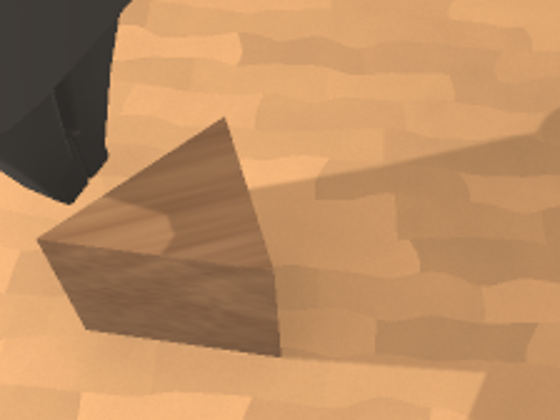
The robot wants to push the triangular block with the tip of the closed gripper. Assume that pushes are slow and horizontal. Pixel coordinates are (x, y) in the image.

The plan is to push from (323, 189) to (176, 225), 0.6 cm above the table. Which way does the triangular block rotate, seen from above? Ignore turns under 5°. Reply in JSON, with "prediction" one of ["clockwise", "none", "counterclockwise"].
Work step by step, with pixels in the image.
In the image, it goes mostly left.
The center of mass is at (192, 257). Projected to the push's height, it's at (199, 288).
The push's line passes above the center of mass.
Pushing left, above the center of mass, turns it counterclockwise.
Answer: {"prediction": "counterclockwise"}
